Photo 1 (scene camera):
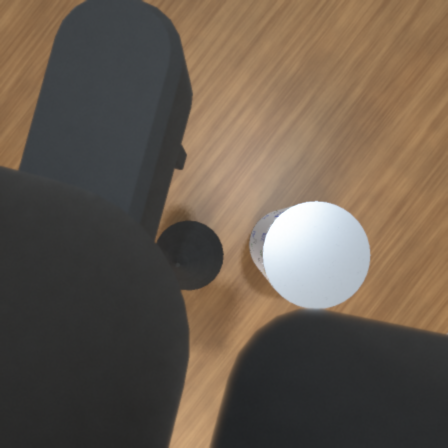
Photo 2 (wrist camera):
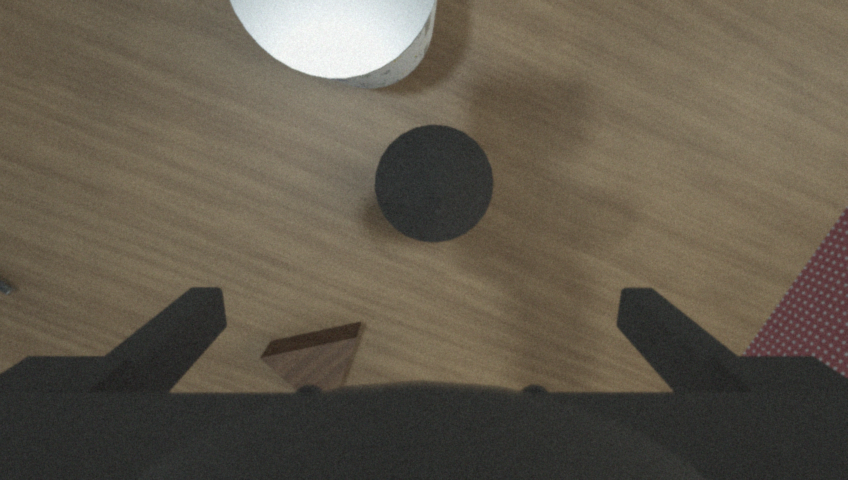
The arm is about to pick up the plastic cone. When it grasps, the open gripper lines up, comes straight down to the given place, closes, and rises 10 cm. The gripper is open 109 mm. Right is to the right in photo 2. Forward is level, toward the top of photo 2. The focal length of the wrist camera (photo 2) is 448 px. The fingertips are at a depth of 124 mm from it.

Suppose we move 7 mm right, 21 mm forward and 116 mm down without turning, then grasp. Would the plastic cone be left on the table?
Yes.

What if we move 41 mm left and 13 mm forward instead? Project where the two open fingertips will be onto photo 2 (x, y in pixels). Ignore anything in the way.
(65, 263) and (470, 263)

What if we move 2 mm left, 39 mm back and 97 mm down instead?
(311, 295) and (524, 295)

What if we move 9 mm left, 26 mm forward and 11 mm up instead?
(154, 227) and (615, 228)

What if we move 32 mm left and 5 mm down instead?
(123, 299) and (501, 300)

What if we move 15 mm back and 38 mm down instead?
(274, 299) and (569, 299)

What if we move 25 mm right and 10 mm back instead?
(318, 339) and (701, 339)

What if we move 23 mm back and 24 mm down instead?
(263, 338) and (580, 338)
